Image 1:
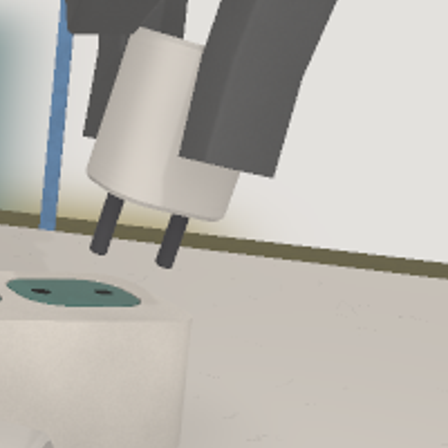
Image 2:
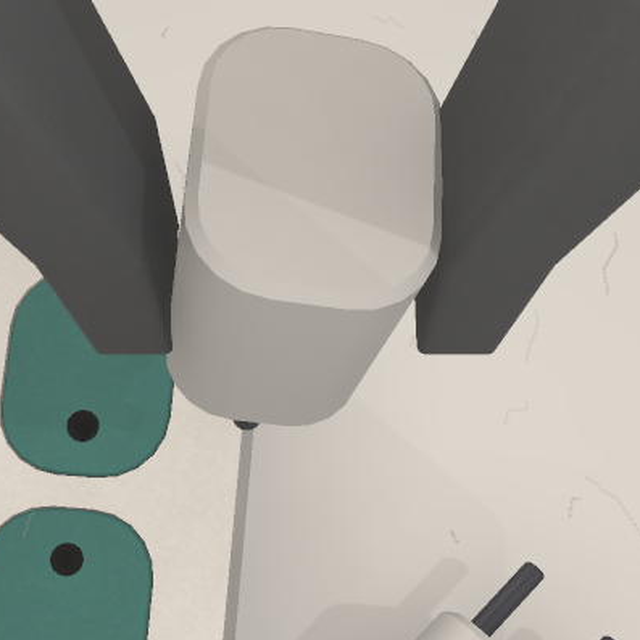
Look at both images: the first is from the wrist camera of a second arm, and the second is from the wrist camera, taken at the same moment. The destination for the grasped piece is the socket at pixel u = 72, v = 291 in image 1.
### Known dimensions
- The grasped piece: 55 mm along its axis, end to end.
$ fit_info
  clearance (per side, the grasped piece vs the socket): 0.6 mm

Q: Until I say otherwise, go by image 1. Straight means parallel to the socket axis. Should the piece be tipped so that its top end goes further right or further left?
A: left
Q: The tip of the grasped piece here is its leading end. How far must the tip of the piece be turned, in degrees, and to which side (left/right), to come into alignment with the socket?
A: 13 degrees, right
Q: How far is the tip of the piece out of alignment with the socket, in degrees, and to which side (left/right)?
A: 13 degrees, left
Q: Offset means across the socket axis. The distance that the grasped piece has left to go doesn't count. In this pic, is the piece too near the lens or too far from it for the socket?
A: Too near
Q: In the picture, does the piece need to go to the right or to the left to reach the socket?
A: It needs to go to the left.
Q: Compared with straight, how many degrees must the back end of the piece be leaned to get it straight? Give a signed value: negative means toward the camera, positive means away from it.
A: +4°
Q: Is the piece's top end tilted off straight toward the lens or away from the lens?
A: Toward the lens, 4 degrees.
